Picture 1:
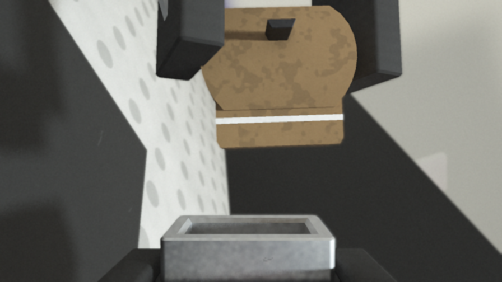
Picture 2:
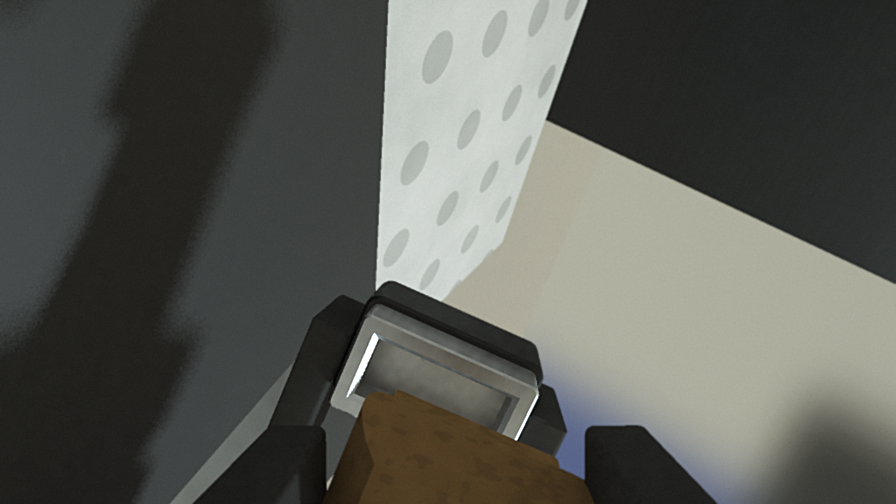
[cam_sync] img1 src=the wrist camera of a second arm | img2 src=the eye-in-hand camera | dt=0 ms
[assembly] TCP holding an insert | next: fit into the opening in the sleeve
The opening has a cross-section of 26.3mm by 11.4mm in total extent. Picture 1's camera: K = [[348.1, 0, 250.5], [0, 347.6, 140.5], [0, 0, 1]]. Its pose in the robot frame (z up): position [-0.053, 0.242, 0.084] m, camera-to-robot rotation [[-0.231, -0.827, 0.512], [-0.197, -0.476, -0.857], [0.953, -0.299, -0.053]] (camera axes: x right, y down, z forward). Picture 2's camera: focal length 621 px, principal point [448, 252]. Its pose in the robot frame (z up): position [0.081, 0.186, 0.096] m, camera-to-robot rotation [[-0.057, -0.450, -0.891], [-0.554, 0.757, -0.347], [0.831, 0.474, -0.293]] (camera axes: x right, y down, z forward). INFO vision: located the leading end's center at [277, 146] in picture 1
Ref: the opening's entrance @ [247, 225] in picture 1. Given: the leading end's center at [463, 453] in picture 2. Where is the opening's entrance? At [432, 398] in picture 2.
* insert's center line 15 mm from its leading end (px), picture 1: [275, 78]
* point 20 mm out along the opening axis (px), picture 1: [247, 133]
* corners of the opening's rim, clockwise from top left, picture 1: [191, 218], [304, 218], [313, 232], [182, 232]
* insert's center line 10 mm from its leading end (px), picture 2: [459, 482]
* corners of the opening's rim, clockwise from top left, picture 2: [377, 340], [512, 400], [486, 455], [352, 395]
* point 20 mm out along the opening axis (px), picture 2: [418, 450]
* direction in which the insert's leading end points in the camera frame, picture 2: [0.08, -0.07, 0.99]
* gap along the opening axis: 17.1 mm
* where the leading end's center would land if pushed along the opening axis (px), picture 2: [467, 408]
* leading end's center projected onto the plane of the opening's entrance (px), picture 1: [277, 224]

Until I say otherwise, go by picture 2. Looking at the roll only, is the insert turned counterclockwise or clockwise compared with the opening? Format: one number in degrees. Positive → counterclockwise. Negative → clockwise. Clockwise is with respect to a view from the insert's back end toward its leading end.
1

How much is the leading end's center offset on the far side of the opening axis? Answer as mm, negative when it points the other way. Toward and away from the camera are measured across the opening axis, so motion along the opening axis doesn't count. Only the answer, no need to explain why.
0.7

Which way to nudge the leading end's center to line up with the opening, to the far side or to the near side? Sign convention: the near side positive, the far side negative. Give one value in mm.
0.7

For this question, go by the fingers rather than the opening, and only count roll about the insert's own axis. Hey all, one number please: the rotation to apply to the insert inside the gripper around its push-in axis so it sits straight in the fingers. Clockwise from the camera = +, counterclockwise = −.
-23°

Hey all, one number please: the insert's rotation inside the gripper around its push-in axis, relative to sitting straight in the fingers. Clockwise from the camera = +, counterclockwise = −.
23°

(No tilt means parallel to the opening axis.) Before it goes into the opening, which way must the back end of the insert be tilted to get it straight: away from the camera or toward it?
The back end must be tilted 5° away from the camera.

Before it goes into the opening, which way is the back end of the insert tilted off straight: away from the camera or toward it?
The back end is tilted 5° toward the camera.

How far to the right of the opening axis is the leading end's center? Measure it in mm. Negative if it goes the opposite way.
6.6
